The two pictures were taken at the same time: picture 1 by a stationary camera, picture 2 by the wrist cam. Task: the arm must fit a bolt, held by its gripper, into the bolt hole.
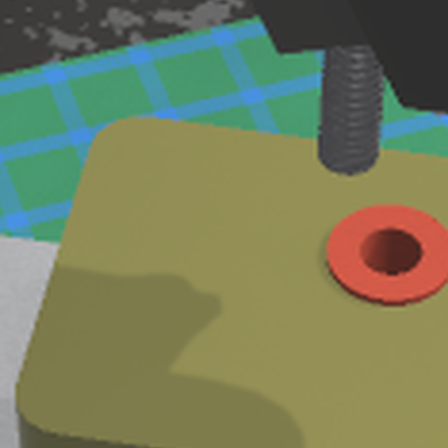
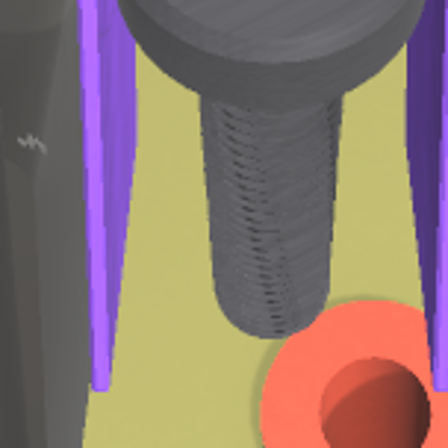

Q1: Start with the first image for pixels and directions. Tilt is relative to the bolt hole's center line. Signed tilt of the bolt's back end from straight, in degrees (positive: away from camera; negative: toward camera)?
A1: +3°

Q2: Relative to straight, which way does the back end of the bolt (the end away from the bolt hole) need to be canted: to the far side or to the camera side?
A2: Camera side

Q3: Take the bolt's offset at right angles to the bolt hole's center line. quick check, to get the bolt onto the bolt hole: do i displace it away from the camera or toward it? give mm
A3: away from the camera, 3.9 mm

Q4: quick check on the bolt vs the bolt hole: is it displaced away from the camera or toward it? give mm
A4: toward the camera, 3.9 mm

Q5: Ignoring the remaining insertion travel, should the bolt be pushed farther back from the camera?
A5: Yes.

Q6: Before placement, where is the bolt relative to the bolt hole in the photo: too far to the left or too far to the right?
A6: It's too far to the left.

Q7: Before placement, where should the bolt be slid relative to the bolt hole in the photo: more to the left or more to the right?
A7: It should be slid more to the right.

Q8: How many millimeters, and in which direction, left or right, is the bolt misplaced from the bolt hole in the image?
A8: 6.3 mm, left
